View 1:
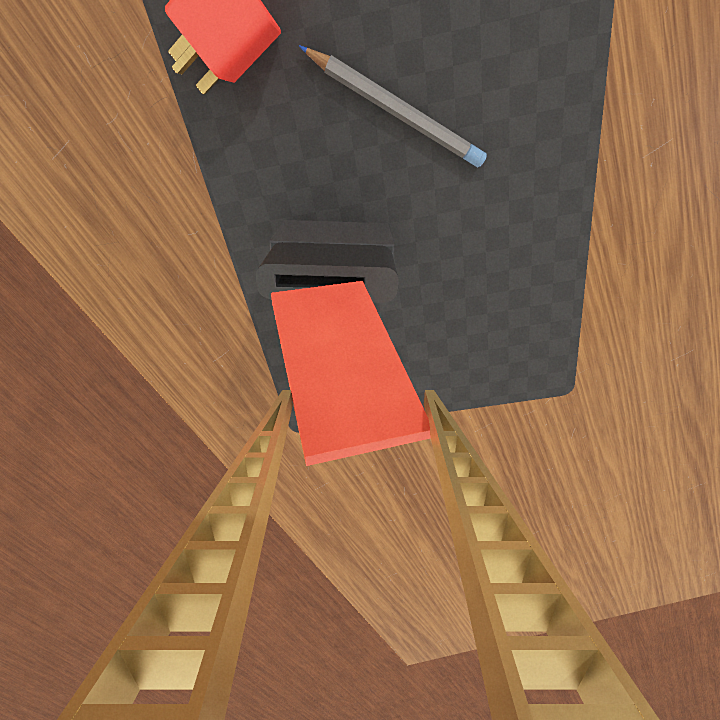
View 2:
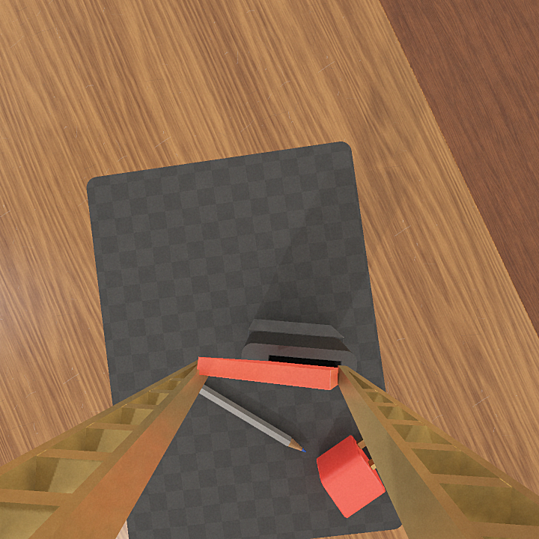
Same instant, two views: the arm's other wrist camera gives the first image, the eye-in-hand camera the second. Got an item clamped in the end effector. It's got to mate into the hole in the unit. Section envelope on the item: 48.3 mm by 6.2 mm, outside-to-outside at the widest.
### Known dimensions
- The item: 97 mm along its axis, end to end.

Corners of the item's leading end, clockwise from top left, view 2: [270, 361], [345, 368], [345, 379], [269, 371]
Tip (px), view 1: [317, 291]
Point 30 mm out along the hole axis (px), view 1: [314, 303]
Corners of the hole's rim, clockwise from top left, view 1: [275, 275], [364, 277], [364, 289], [275, 287]
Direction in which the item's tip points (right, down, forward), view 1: [-0.27, -0.70, 0.67]
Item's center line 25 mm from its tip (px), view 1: [328, 321]
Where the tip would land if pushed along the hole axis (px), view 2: [304, 363]
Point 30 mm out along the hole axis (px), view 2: [309, 378]
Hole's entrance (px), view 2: [304, 363]
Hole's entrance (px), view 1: [319, 282]
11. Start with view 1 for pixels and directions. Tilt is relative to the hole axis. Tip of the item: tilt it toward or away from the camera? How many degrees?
Away, 11°
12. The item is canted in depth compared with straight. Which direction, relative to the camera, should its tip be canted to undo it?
Away from the camera
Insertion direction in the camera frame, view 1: [0.00, -0.51, 0.86]
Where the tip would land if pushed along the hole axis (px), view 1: [319, 282]
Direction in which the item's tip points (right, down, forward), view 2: [0.28, 0.29, 0.91]
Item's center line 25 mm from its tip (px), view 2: [299, 370]
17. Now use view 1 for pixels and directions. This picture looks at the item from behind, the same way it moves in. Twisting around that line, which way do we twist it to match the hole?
Clockwise.
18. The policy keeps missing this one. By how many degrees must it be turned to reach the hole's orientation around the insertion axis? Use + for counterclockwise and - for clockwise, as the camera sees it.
-2°
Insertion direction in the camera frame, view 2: [0.03, 0.02, 1.00]
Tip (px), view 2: [306, 369]
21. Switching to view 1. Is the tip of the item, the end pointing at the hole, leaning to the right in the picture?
No
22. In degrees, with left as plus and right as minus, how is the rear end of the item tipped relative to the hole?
-19°
